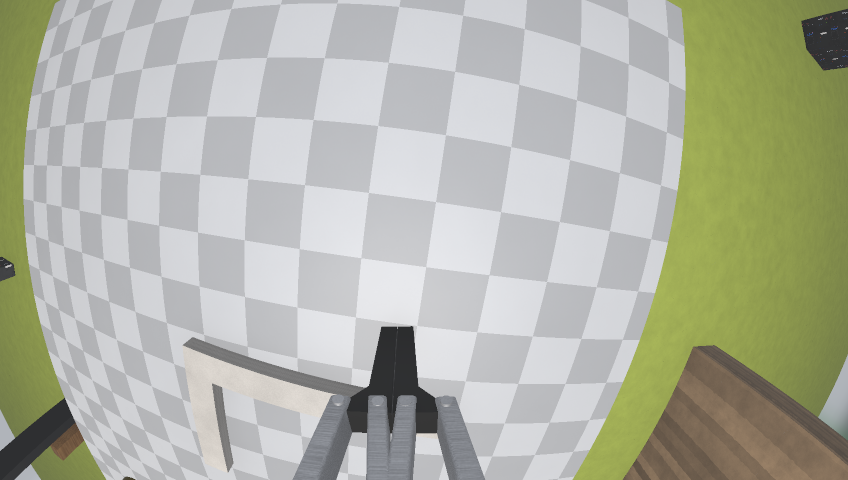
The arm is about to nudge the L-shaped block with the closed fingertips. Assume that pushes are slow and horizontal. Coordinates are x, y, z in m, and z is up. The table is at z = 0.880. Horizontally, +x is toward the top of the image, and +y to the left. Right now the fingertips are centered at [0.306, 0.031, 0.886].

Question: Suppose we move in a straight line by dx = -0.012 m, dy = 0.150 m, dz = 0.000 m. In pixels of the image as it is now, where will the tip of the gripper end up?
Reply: [167, 337]

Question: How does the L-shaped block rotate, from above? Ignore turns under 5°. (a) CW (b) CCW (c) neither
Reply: c

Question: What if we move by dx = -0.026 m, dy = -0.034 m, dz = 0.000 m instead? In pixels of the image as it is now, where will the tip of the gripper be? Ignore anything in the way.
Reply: [463, 378]

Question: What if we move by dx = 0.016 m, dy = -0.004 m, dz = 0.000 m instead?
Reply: [404, 309]
